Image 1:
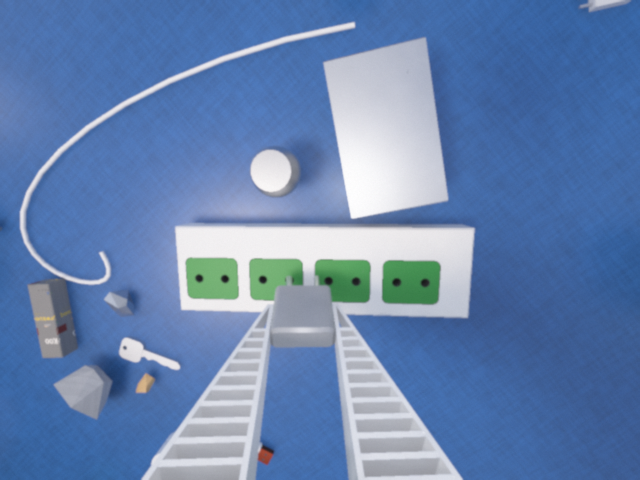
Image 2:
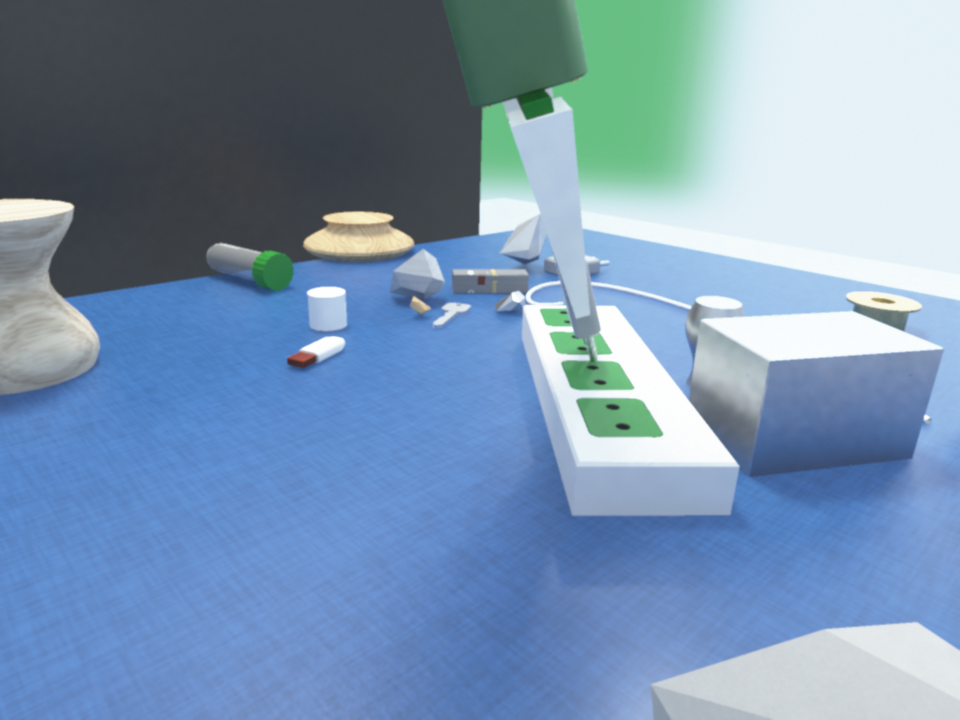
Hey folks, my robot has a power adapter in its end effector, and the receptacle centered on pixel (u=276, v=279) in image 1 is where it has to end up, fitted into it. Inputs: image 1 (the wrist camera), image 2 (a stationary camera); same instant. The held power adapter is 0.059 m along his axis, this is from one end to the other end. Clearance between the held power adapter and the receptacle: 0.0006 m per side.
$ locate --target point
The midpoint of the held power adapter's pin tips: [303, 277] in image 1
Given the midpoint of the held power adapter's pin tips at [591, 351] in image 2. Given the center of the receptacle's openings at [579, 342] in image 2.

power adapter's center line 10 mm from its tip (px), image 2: [587, 335]
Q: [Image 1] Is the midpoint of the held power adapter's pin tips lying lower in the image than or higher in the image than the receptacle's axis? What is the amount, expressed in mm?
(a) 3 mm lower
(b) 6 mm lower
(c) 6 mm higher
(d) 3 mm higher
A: d
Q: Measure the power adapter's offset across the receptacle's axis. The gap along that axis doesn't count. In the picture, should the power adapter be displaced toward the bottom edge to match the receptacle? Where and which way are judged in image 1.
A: Yes
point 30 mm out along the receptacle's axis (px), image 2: [583, 290]
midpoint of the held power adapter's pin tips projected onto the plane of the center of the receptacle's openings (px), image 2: [590, 355]
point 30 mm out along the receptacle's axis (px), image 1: [265, 293]
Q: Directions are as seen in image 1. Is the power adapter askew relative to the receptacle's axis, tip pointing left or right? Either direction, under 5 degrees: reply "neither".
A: left
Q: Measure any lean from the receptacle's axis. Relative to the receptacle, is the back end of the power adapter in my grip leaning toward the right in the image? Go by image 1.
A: Yes
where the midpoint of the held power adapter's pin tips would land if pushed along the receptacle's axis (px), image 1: [303, 277]
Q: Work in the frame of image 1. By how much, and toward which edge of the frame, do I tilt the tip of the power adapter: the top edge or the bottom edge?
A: 17.5° toward the bottom edge
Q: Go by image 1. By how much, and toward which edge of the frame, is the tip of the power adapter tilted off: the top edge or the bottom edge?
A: 17.5° toward the top edge
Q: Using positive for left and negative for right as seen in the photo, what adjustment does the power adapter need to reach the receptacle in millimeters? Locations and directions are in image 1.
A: +19 mm
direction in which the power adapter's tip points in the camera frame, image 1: [-0.05, -0.45, 0.89]
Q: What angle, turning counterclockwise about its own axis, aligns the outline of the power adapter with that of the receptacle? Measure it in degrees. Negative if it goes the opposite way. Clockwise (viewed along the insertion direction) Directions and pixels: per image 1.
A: 2.1
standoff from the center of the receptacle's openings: 2 mm
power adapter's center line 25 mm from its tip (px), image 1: [303, 300]
